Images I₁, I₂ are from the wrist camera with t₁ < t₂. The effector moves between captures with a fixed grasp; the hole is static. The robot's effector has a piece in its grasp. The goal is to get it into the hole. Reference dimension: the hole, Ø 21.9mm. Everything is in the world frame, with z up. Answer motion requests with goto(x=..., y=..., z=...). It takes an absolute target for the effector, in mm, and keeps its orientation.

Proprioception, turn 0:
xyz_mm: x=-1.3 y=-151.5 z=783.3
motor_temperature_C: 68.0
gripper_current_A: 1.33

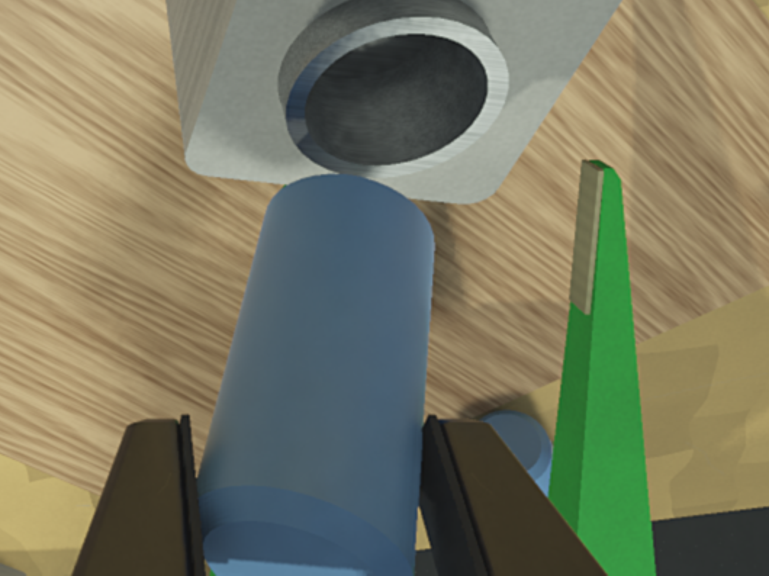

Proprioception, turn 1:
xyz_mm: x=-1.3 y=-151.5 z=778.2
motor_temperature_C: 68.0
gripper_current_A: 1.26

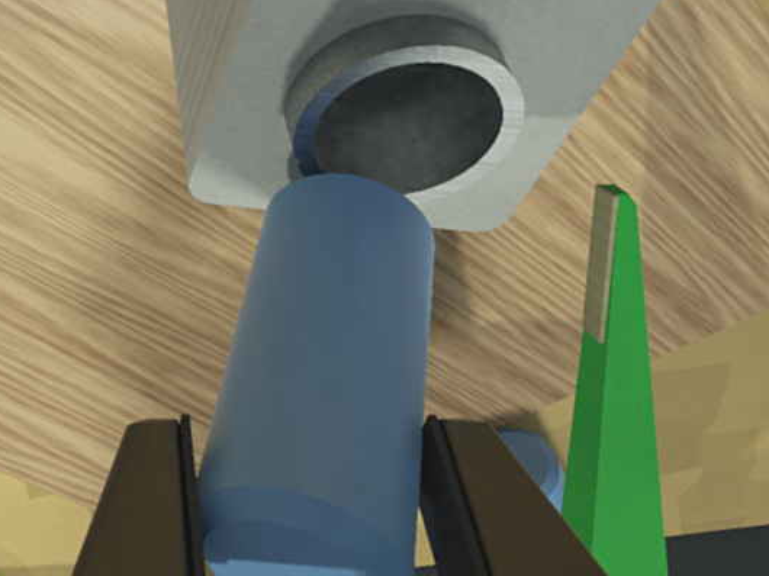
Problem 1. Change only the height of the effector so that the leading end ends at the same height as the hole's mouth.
goto(x=-1.3, y=-151.5, z=775.4)
